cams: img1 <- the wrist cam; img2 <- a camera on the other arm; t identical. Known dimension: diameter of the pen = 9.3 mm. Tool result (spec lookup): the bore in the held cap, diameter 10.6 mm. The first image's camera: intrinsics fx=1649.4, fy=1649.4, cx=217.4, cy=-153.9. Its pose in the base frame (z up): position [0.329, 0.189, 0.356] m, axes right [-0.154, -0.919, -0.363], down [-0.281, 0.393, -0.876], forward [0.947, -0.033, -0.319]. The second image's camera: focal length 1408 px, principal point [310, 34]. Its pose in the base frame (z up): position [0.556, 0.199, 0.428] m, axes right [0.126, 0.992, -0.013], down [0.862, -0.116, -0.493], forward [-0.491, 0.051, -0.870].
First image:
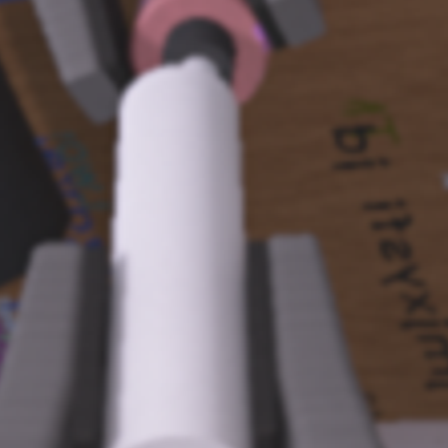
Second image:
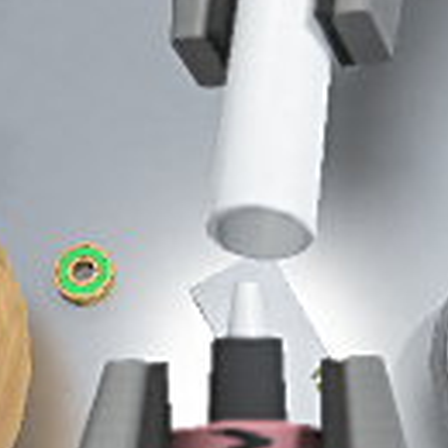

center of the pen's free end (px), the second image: [245, 284]
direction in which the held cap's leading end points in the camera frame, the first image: [-0.02, -0.48, 0.88]
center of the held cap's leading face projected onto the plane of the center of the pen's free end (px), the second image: [259, 282]
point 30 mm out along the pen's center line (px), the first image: [190, 195]
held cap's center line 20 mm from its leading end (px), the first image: [179, 236]
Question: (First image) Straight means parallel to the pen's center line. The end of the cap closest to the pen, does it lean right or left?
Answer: It leans left.
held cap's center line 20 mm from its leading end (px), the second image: [276, 95]
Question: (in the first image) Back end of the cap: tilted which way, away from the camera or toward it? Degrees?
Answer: Away from the camera, 19°
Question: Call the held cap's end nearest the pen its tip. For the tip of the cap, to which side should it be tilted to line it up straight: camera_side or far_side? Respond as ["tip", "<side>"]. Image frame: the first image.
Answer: ["tip", "far_side"]
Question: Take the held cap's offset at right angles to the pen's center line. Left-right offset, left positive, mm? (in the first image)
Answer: 1.8 mm
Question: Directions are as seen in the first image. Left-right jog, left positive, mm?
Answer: -1.8 mm
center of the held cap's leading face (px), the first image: [179, 111]
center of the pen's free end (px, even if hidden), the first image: [196, 94]
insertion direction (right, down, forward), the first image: [0.01, -0.17, 0.98]
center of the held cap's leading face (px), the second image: [259, 234]
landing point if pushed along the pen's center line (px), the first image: [181, 94]
